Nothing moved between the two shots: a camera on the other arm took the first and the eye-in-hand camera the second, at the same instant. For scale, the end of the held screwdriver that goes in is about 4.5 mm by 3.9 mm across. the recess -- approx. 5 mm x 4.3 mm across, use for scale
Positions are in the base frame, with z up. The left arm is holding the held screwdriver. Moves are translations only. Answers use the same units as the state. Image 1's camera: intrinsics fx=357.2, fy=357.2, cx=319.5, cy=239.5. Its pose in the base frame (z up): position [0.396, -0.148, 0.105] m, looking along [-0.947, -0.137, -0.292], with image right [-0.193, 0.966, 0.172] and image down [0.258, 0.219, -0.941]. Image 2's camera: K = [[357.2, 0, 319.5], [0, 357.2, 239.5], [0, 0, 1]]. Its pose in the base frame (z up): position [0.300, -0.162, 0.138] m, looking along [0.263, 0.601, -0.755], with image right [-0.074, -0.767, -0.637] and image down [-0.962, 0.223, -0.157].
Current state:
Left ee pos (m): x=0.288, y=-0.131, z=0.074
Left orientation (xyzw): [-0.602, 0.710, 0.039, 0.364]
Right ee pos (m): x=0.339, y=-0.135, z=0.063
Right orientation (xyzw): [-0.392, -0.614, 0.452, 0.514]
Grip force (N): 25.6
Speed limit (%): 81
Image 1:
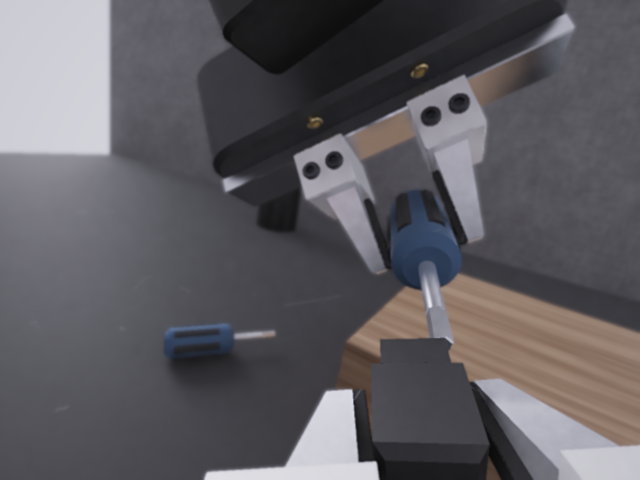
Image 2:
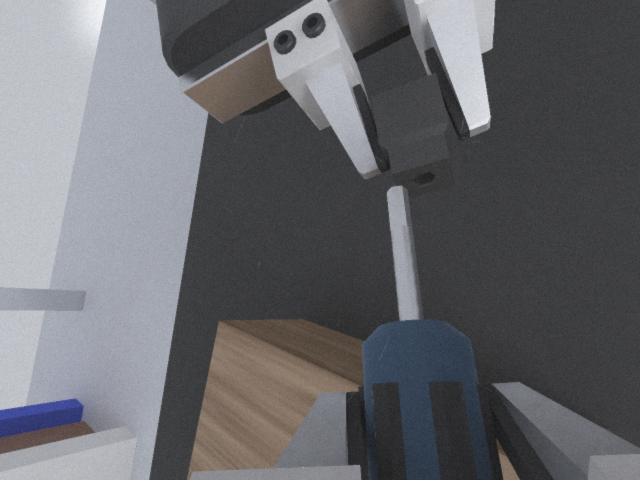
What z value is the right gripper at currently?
0.063
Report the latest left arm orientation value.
[-0.602, 0.710, 0.039, 0.364]
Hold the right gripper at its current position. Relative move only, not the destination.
x=0.000, y=0.000, z=0.000
